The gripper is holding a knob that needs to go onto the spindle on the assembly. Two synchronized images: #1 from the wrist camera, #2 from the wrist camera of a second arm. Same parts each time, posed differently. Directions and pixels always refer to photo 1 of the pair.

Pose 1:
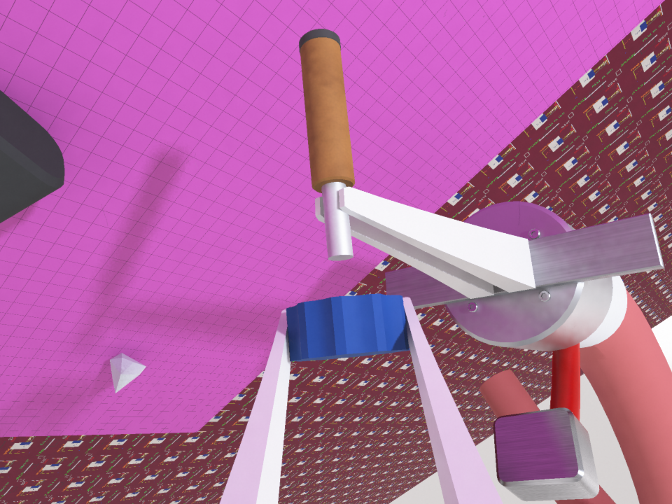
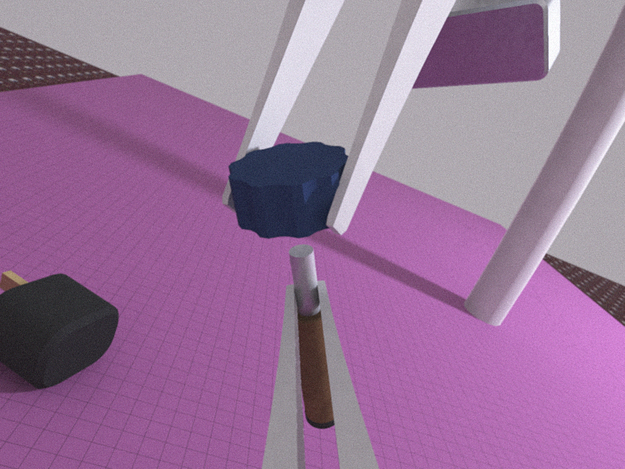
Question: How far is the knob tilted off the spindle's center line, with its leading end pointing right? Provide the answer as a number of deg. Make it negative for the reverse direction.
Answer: 0

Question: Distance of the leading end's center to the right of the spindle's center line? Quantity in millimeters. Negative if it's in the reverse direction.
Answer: 0.0

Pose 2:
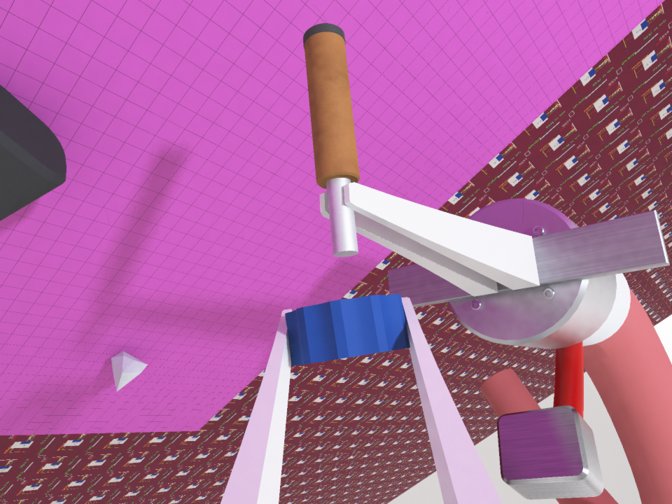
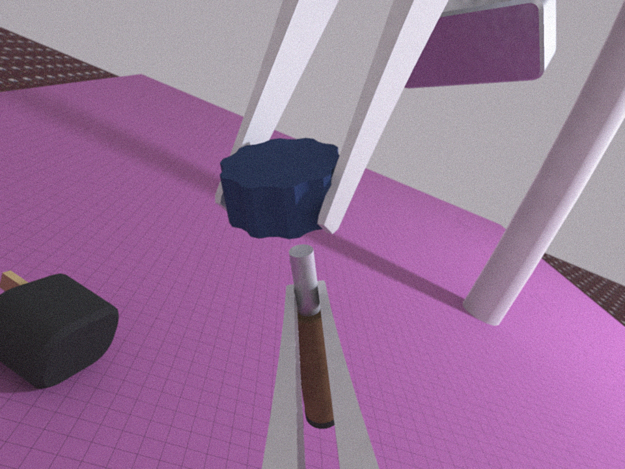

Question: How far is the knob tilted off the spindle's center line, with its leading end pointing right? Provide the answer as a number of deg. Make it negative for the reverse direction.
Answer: -3

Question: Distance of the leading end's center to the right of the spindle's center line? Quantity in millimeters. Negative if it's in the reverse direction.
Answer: -1.9

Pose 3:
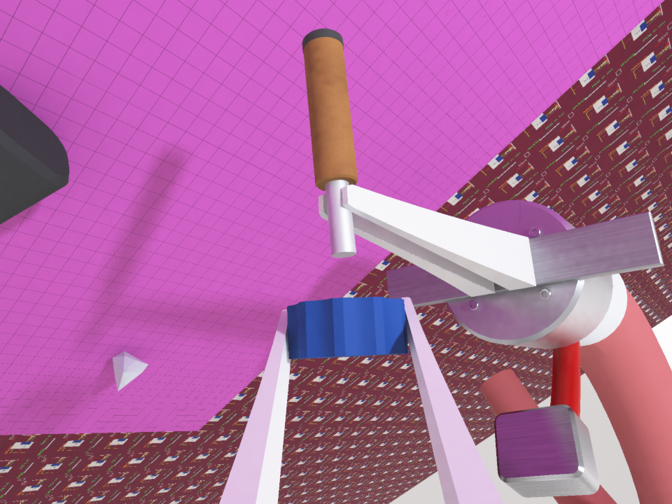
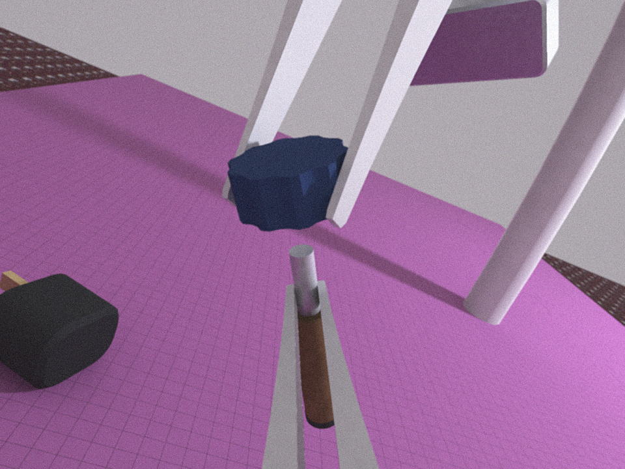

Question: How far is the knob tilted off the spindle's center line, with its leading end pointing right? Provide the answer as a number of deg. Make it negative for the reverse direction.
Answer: 3

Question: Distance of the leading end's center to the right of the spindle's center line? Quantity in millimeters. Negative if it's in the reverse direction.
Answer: -0.7

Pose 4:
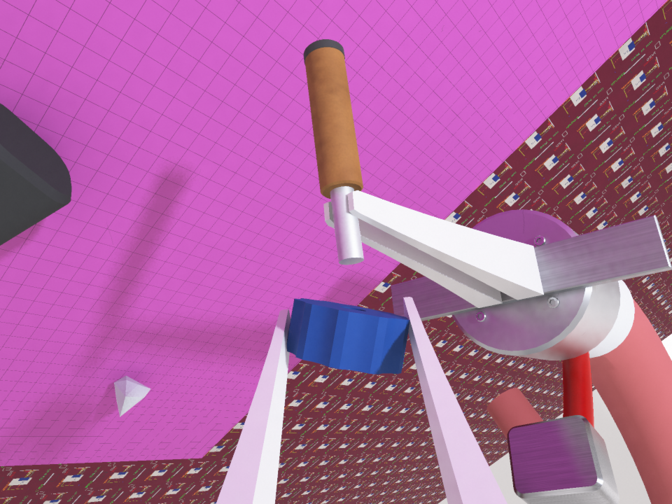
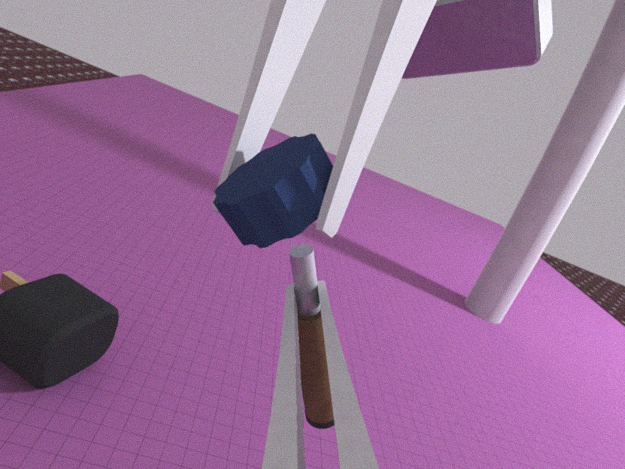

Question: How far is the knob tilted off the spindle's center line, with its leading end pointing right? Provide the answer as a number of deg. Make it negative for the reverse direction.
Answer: 17

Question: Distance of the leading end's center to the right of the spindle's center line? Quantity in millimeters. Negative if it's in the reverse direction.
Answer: -1.3

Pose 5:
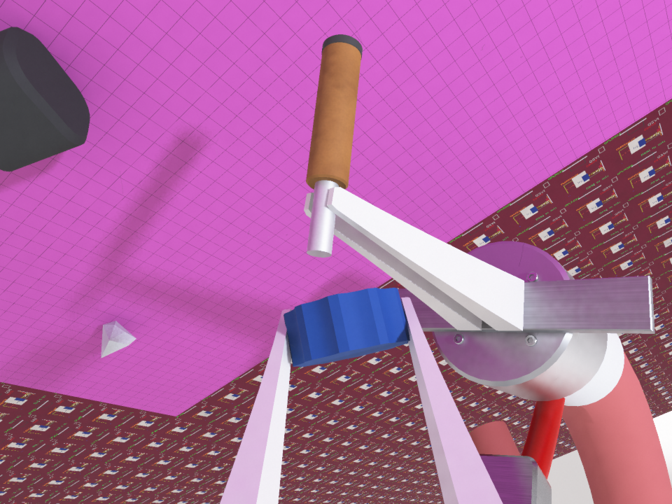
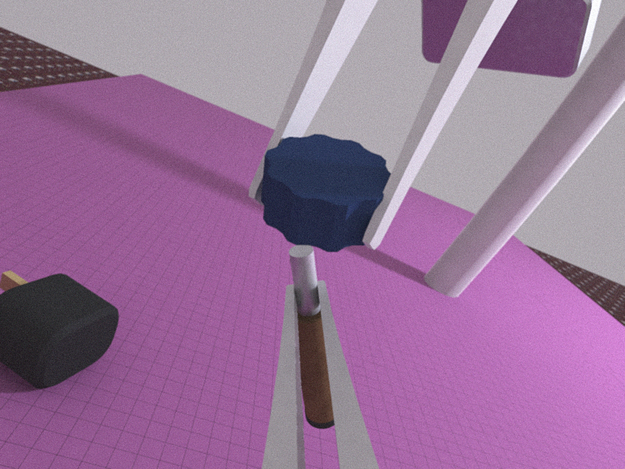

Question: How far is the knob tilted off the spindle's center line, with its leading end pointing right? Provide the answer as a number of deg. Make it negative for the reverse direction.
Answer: -18

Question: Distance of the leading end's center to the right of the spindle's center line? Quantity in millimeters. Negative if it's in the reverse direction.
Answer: 7.8

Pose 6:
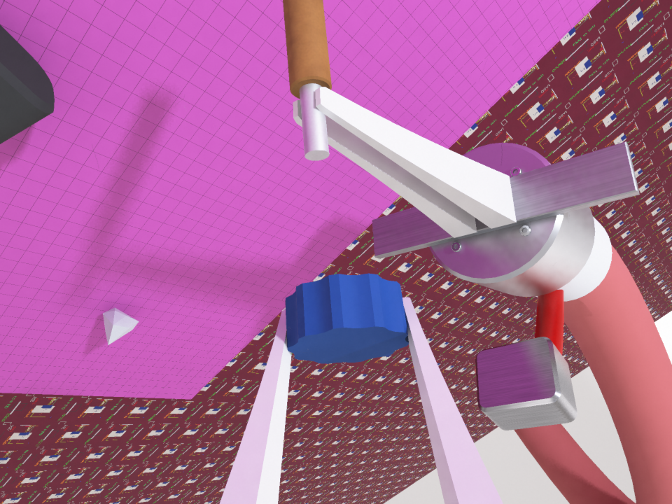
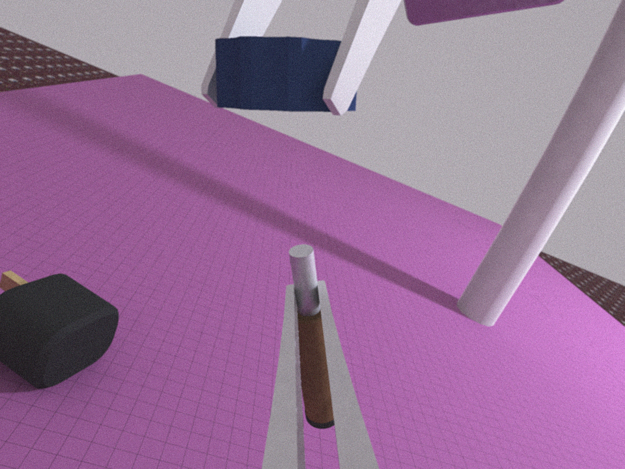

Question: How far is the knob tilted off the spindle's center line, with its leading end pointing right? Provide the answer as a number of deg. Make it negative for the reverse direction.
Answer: 0

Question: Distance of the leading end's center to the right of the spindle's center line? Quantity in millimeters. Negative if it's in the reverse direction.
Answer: 3.8
